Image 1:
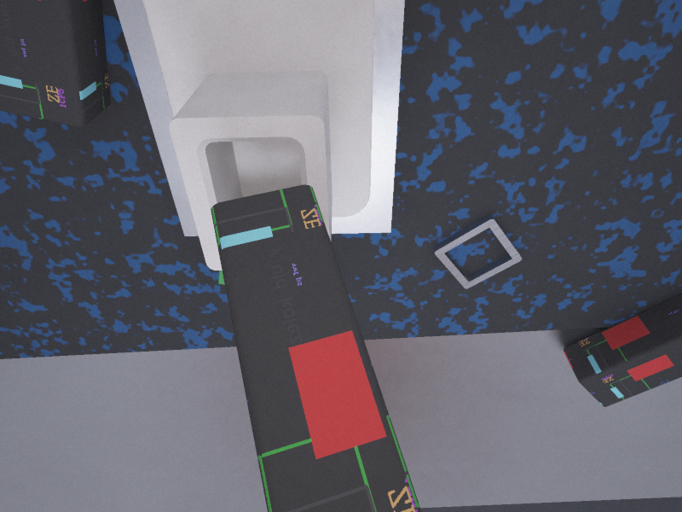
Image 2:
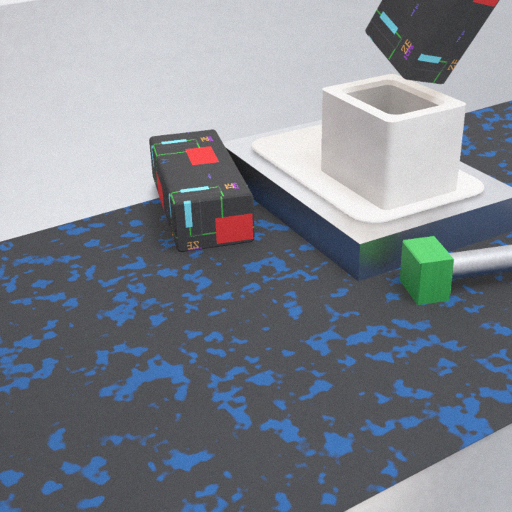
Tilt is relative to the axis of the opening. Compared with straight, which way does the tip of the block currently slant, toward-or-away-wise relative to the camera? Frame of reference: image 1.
Toward the camera

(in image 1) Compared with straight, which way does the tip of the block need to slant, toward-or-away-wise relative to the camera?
Away from the camera

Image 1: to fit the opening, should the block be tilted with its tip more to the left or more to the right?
right

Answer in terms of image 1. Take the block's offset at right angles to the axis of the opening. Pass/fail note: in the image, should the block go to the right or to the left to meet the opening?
To the left

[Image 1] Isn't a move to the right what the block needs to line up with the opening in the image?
No

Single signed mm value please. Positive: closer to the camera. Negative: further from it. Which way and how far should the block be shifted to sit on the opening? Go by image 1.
-2

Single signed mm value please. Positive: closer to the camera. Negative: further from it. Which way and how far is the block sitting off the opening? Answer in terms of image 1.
2

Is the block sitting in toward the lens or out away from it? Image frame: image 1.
in
